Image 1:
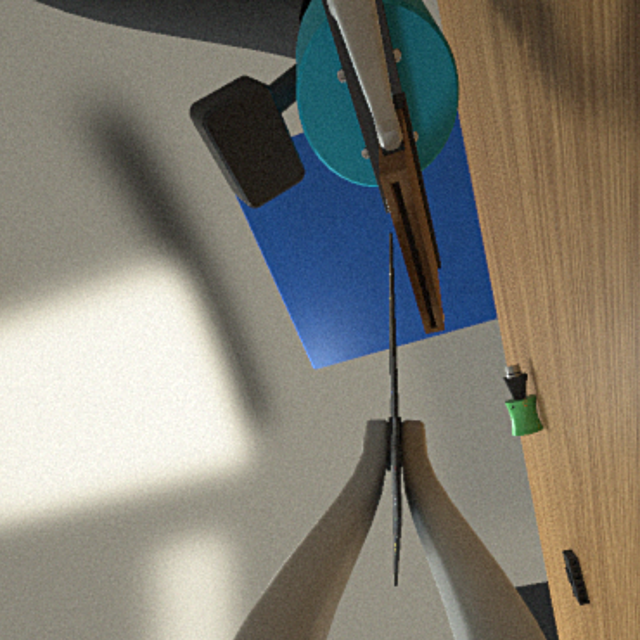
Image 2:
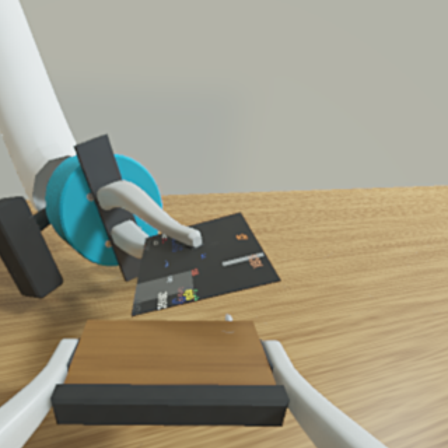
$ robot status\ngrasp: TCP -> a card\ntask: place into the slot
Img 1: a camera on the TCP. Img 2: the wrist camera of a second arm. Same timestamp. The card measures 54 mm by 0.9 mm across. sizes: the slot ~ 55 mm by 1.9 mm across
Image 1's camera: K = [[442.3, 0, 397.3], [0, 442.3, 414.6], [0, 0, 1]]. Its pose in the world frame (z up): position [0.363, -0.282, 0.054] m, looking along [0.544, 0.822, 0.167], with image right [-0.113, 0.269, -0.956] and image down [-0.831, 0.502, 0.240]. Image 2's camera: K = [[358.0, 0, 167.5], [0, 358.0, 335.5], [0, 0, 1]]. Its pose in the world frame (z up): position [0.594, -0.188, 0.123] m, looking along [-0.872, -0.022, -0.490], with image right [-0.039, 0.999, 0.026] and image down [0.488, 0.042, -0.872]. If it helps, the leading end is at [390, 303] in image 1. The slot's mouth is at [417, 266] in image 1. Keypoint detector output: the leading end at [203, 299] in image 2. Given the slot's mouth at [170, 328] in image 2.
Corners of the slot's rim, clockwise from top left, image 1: [392, 185], [399, 183], [436, 325], [431, 326]
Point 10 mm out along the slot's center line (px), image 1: [419, 288]
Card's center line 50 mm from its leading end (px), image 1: [393, 428]
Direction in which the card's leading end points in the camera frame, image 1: [-0.03, -0.83, 0.56]
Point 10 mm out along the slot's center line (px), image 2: [170, 314]
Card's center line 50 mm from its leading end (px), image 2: [195, 248]
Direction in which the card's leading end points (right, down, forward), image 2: [-0.01, 0.56, -0.83]
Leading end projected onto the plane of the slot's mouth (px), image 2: [203, 299]
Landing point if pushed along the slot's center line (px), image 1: [390, 302]

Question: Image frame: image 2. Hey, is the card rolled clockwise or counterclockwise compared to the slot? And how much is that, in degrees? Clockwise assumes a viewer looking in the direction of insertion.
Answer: Clockwise, 15.6°

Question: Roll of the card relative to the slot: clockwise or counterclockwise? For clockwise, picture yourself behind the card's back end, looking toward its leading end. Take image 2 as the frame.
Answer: Clockwise

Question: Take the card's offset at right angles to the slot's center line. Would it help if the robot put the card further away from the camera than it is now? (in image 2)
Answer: Yes

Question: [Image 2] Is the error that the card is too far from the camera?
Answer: No

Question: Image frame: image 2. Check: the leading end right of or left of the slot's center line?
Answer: Right

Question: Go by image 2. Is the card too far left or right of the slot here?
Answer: right

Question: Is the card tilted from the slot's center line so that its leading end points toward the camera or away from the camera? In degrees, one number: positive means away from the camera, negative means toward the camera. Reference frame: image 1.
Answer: 0.0
